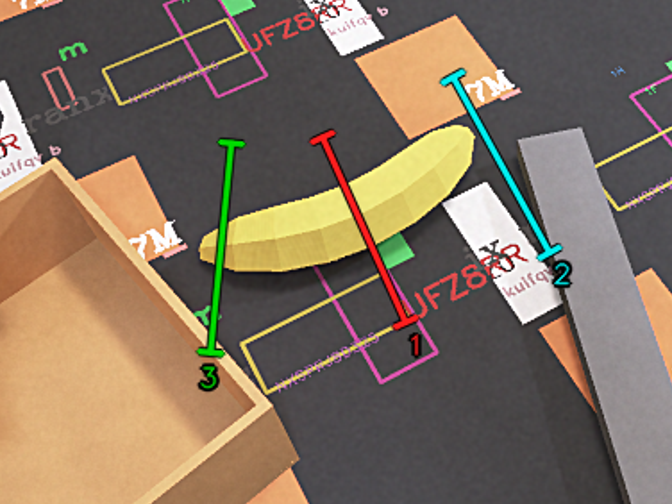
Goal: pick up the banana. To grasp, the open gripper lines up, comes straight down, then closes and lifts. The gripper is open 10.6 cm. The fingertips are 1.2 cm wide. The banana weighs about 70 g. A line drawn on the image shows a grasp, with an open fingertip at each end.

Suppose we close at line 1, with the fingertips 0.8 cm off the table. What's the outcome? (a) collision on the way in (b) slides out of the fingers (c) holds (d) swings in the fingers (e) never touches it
c
